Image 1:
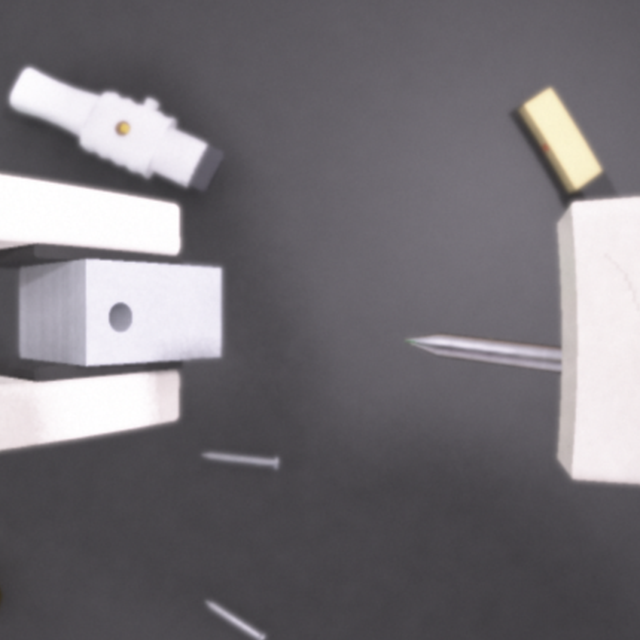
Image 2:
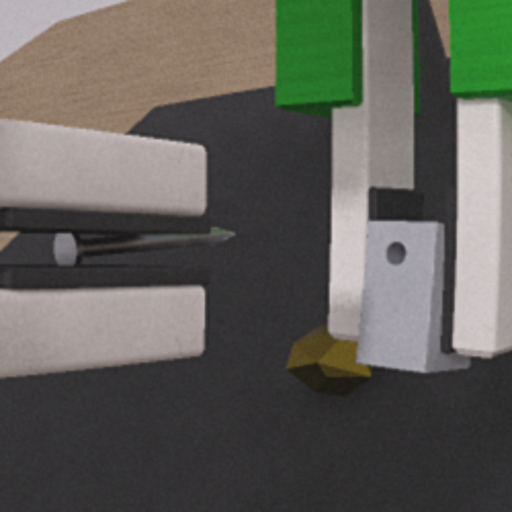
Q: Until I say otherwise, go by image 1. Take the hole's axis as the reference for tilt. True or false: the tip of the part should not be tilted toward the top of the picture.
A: True
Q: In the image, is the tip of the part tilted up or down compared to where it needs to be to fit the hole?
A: up
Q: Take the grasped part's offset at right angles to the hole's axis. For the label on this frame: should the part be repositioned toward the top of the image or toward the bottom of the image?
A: Top
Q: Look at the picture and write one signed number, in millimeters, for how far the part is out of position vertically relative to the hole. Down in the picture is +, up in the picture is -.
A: +1.9 mm
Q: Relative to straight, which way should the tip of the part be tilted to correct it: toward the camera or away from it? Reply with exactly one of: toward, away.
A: away
